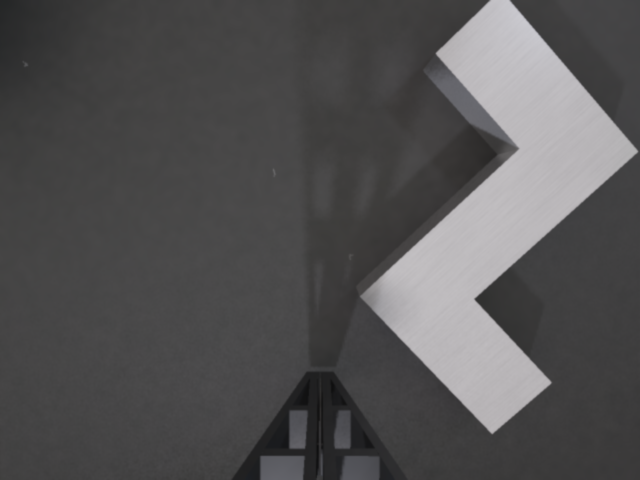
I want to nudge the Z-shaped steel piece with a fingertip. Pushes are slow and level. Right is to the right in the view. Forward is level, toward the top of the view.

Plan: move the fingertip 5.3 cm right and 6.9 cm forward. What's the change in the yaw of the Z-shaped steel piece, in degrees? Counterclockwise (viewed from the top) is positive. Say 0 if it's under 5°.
-10

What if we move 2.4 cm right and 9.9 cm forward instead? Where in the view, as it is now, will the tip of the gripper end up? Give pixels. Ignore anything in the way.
(388, 115)
